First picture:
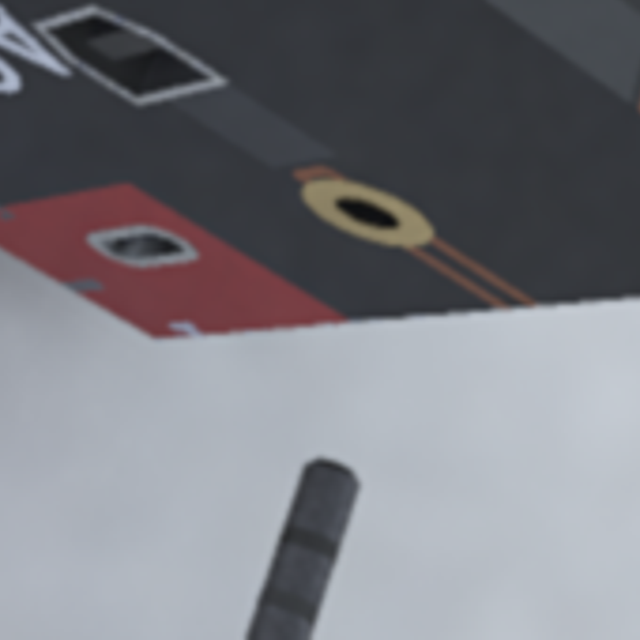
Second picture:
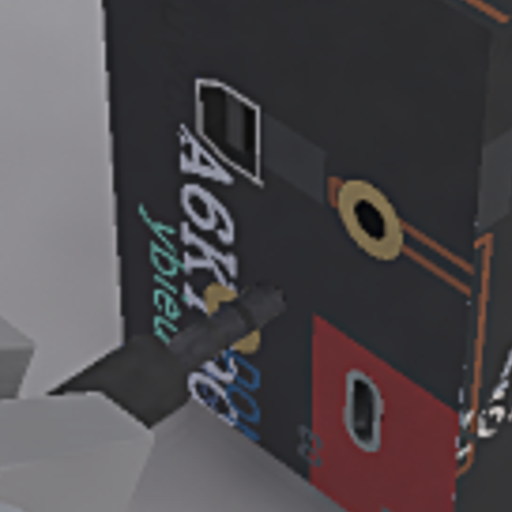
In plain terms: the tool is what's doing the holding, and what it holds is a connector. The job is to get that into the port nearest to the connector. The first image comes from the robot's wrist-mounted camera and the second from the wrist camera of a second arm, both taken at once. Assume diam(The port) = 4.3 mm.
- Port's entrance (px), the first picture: (367, 212)
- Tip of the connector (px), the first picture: (335, 466)
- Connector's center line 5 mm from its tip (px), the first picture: (306, 552)
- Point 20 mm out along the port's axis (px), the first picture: (256, 531)
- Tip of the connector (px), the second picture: (274, 294)
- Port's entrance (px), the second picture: (370, 219)
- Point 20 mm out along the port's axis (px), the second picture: (217, 321)
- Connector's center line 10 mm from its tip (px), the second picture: (194, 347)
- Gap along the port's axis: 15.1 mm
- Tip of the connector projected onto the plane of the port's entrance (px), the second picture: (389, 217)
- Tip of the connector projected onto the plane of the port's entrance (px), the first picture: (414, 228)

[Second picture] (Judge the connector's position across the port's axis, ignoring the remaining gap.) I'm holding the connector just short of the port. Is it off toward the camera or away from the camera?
It's off toward the camera.

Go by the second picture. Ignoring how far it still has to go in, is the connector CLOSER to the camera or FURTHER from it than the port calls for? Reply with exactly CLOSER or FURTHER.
CLOSER
